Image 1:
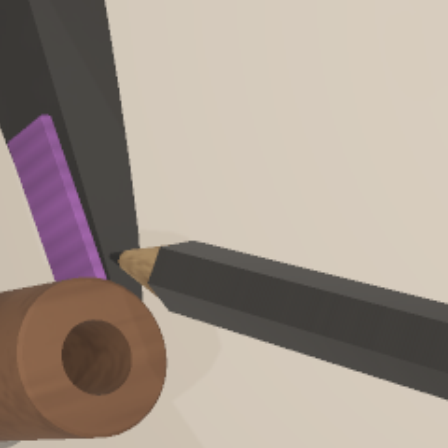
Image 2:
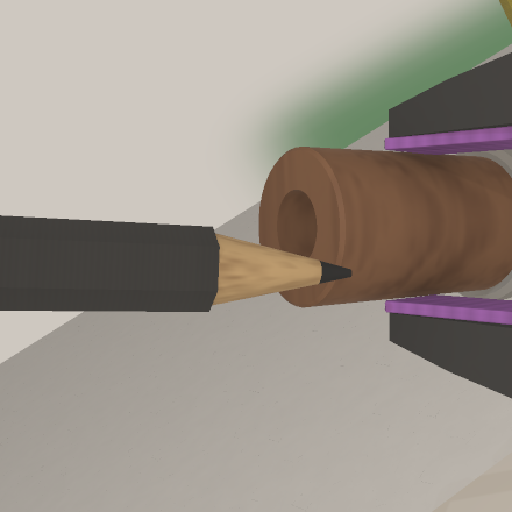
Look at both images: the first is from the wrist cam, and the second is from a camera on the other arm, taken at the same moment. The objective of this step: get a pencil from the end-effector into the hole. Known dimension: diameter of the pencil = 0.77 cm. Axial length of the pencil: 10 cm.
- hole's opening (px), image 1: (97, 357)
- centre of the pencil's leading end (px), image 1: (112, 256)
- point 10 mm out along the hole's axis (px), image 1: (149, 351)
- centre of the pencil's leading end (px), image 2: (350, 273)
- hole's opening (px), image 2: (296, 227)
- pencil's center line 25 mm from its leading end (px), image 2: (73, 265)
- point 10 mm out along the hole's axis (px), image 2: (210, 229)
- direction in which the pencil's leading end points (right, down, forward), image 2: [0.91, 0.05, 0.41]
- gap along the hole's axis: 0.2 mm
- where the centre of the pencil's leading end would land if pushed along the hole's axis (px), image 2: (352, 273)
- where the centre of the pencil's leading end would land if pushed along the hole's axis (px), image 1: (111, 256)

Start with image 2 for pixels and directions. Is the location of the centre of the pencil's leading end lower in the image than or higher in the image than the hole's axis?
lower

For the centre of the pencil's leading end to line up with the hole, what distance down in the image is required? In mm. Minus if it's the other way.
-5.0

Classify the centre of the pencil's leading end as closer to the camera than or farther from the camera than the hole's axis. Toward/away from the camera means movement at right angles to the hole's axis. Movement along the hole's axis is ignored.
closer

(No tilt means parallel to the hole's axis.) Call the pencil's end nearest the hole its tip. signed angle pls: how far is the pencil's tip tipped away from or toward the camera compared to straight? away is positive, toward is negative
-14.1°

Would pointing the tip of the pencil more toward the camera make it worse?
Yes

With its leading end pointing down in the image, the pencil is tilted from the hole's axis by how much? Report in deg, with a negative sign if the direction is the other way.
+4.7

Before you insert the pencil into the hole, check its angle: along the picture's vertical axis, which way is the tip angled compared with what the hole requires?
Down

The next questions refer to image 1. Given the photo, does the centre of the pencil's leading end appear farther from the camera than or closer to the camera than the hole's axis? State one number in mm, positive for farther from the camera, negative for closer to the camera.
+4.2

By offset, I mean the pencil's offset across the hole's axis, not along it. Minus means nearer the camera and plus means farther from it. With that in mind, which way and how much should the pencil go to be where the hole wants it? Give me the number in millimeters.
-4.2 mm

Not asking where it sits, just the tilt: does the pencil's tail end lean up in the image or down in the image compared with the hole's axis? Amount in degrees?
down, 14.4°

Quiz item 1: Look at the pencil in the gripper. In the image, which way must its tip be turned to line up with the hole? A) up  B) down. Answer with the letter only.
B
